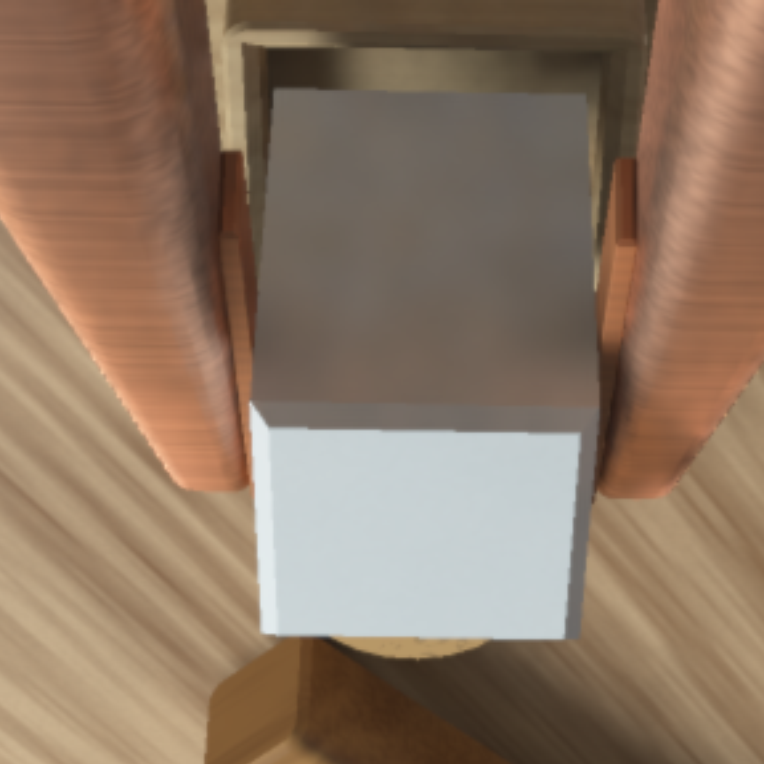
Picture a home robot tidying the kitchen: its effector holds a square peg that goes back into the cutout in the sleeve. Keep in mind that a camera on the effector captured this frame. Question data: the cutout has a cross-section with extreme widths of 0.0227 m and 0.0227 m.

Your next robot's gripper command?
It's lined up and straight, so guide it straight in.

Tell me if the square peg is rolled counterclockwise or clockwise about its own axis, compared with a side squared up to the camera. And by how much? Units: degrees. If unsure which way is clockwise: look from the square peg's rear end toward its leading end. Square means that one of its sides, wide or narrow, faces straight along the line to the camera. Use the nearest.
0 deg

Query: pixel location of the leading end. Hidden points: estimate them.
x=428, y=203

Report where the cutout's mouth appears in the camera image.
x=432, y=198

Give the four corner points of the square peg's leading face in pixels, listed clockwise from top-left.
x=292, y=92, x=568, y=97, x=554, y=306, x=298, y=301

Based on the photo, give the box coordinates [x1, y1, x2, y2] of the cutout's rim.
[257, 55, 611, 327]

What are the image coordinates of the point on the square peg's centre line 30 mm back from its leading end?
x=422, y=529

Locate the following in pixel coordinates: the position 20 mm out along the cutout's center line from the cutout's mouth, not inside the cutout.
x=428, y=404

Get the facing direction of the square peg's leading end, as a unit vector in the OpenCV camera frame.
[0.01, -0.77, 0.64]

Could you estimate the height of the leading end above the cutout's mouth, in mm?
1.3 mm

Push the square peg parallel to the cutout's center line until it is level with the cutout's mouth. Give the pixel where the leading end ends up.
x=428, y=190

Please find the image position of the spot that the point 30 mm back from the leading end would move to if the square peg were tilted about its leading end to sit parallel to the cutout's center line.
x=422, y=529
